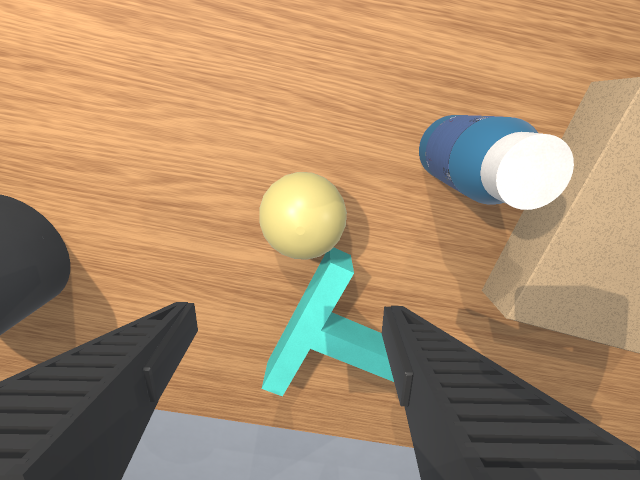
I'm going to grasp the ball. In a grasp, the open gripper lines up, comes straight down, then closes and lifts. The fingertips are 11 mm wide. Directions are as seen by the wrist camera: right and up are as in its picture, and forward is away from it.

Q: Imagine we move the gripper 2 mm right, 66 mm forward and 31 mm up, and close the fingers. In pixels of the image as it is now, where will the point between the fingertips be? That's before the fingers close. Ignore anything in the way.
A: [304, 229]

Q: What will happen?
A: It slips out of the fingers as they lift.

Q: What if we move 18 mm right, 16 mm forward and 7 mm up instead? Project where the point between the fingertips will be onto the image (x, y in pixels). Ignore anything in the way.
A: [339, 289]

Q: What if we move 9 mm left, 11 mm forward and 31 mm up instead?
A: [268, 226]

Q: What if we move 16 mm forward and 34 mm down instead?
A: [293, 398]

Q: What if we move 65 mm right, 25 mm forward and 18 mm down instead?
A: [455, 348]

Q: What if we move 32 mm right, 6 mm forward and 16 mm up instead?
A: [383, 268]

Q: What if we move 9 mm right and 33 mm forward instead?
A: [317, 300]

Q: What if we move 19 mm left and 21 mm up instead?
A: [233, 254]
